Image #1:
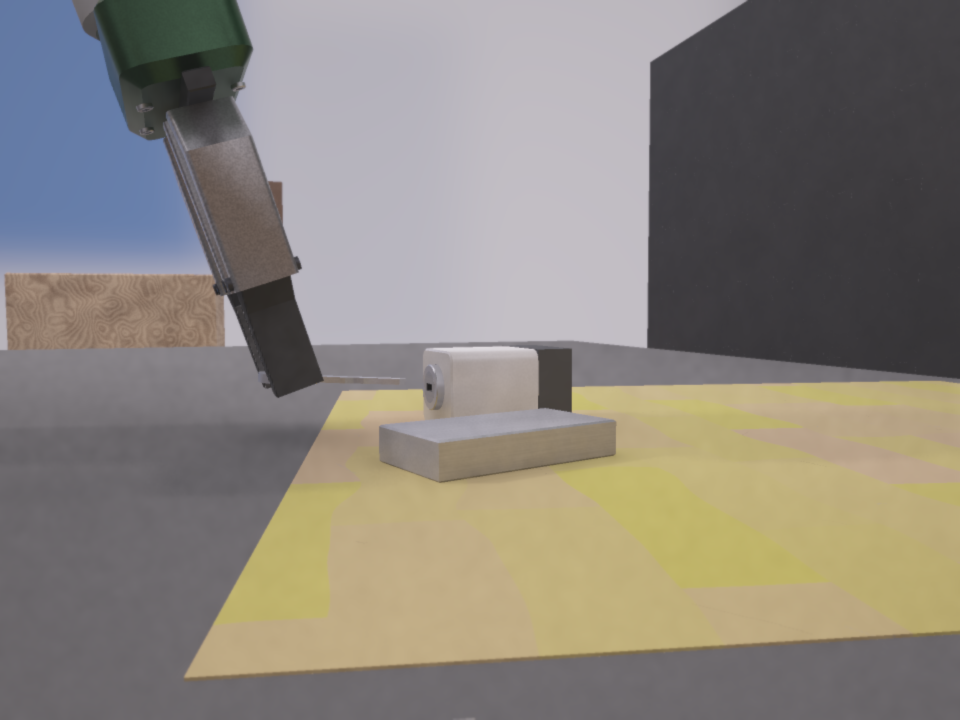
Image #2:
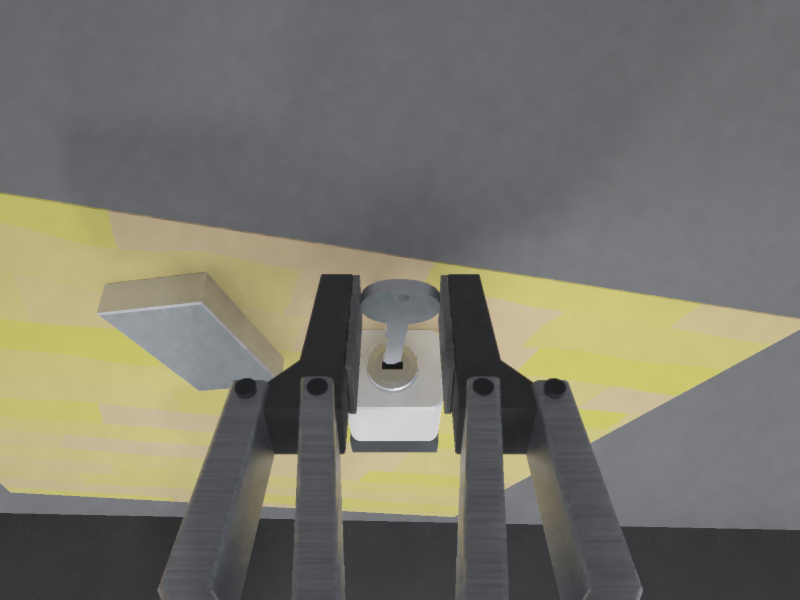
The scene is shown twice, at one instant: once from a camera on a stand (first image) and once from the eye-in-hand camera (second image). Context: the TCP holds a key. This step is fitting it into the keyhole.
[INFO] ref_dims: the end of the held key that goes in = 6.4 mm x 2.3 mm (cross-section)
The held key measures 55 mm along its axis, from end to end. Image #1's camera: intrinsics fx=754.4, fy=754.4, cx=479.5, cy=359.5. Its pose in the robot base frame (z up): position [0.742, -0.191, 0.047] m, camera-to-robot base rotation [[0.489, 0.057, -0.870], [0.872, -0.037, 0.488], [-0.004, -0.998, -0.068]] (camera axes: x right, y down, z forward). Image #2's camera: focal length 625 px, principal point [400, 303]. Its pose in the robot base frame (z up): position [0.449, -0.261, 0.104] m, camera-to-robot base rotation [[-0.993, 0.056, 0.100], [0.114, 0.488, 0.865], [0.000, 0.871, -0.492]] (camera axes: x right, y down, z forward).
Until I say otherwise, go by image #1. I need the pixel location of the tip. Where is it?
[405, 381]
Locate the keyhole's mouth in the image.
[429, 387]
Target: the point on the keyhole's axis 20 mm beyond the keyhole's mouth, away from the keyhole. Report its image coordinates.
[379, 389]
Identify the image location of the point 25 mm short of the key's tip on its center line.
[340, 379]
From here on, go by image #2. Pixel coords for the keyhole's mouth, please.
[392, 365]
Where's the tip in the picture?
[390, 360]
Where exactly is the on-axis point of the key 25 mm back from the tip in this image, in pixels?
[395, 331]
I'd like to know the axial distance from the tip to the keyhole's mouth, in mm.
9.9
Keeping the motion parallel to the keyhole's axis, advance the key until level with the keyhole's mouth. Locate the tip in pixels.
[390, 372]
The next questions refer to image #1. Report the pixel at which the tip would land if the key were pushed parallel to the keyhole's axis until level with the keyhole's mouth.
[429, 380]
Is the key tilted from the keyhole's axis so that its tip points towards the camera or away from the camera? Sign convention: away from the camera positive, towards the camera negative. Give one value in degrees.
-4
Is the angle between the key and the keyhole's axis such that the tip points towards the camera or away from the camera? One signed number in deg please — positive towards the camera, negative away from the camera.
4
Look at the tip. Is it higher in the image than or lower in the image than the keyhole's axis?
higher
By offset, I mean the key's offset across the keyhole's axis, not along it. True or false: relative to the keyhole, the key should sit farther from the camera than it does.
True
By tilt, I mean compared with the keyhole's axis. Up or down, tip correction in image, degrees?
Up 4°
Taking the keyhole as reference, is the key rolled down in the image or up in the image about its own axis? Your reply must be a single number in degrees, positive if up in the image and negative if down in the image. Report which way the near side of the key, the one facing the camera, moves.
0
